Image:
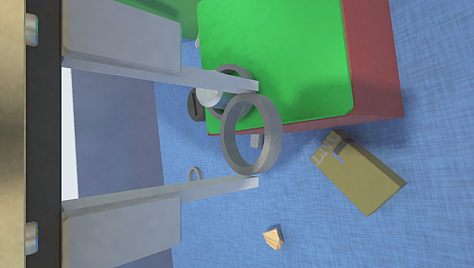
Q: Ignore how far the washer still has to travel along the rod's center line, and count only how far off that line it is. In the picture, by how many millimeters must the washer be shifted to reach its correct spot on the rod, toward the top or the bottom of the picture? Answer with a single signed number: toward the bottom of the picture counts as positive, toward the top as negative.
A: -18.5 mm
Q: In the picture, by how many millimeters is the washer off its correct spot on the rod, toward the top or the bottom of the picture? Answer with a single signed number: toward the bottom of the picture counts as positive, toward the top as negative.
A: +18.5 mm
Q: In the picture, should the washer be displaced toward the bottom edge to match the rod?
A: No
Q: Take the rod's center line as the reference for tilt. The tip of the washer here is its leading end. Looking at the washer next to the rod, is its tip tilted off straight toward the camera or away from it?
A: Its tip is tilted off toward the camera.
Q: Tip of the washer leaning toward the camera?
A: Yes
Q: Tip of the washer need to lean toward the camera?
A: No
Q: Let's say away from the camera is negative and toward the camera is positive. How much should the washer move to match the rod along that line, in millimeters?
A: -38.0 mm
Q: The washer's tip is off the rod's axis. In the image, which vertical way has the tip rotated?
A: Up
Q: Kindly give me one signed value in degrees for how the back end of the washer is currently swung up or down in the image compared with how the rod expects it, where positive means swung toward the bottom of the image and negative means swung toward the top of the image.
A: +4°
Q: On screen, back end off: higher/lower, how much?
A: Lower, 4°
